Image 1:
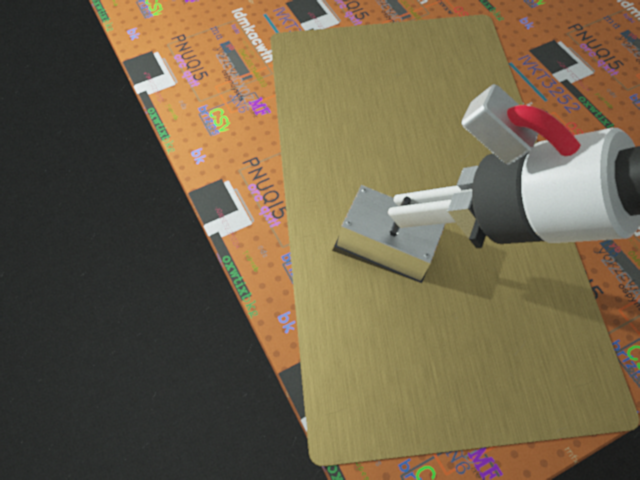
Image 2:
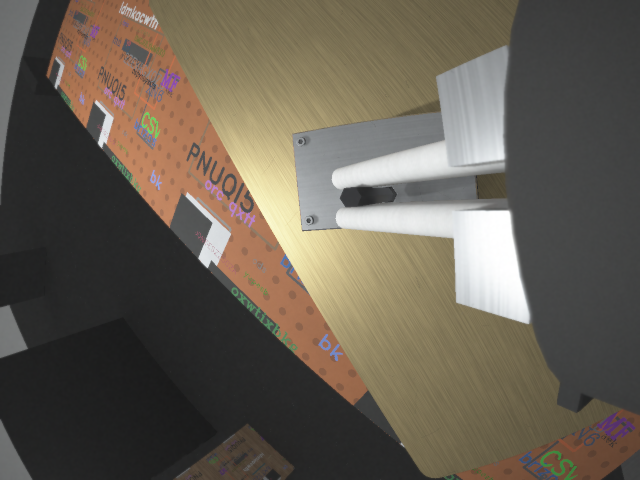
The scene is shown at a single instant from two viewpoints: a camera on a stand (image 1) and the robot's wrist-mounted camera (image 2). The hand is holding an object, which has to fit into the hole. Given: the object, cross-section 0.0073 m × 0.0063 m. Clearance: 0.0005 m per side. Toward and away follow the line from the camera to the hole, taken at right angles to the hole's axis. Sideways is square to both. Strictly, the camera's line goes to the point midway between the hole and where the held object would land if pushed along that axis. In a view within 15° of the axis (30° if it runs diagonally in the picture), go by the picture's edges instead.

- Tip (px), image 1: (394, 229)
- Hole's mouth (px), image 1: (393, 232)
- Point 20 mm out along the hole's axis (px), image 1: (398, 222)
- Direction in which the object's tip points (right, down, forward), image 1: [-0.09, 0.47, 0.88]
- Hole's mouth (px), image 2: (388, 194)
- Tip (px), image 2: (385, 194)
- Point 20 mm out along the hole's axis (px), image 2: (379, 195)
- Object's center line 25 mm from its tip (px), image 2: (372, 195)
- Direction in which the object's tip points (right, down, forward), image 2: [0.38, -0.13, 0.92]
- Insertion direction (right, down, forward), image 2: [0.38, -0.14, 0.92]
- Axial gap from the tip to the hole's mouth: 6 mm
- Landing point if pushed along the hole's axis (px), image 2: (388, 194)
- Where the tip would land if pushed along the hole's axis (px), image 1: (393, 232)

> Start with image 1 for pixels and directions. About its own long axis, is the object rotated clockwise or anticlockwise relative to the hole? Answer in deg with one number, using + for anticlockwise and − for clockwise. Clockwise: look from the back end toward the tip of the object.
0
